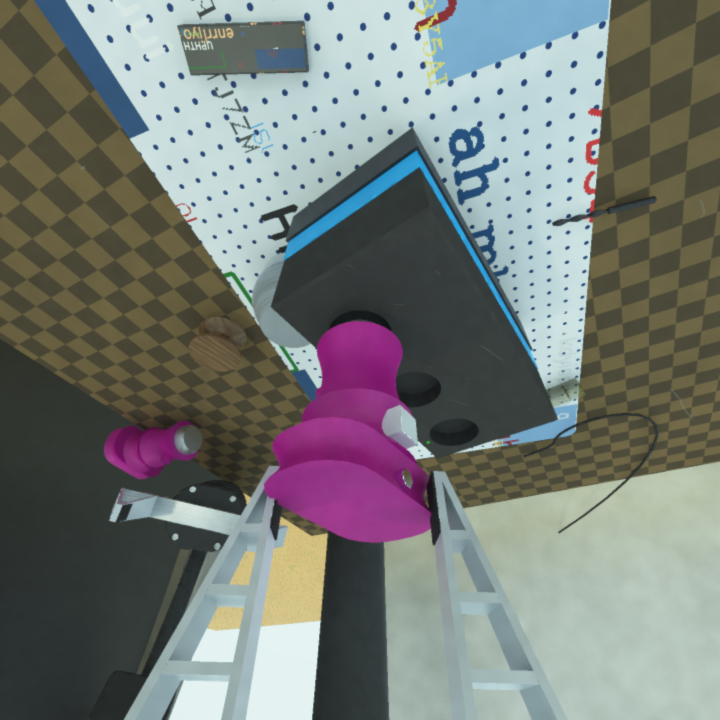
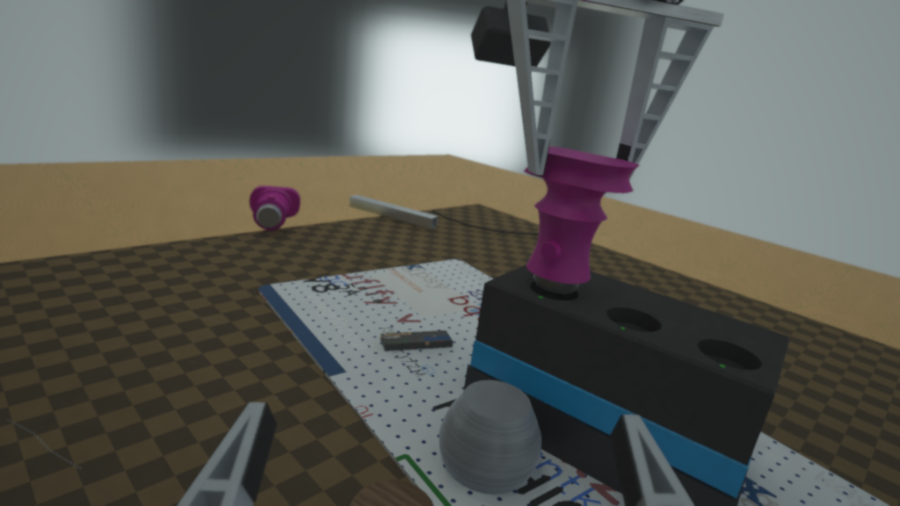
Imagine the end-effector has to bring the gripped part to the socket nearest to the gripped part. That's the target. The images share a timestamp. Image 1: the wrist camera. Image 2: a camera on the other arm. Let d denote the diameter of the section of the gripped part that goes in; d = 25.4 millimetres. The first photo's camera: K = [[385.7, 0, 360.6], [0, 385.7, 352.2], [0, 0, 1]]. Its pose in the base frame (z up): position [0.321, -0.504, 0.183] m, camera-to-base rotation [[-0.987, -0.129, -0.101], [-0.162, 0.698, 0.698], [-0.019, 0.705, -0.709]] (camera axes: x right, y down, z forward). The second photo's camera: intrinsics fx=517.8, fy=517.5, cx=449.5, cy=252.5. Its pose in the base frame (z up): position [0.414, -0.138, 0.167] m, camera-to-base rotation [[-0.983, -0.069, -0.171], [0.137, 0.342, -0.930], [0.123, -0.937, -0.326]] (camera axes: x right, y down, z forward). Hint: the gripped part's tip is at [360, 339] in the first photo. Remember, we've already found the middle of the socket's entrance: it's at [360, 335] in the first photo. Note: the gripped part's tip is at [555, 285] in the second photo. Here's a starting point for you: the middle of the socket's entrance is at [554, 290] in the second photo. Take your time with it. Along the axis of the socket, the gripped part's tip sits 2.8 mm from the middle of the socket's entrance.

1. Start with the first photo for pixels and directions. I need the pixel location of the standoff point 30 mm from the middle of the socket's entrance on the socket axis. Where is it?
[358, 388]

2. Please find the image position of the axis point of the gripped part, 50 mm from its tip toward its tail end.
[356, 441]

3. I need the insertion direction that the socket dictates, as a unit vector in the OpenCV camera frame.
[0.02, -0.70, 0.71]

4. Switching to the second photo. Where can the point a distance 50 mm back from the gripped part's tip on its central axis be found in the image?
[573, 198]

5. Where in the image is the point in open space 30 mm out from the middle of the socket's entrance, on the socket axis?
[564, 239]

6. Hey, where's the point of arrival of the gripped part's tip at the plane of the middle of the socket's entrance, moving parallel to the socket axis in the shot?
[554, 290]

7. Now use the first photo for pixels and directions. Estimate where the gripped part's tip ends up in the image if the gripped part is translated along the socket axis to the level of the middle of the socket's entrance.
[360, 335]
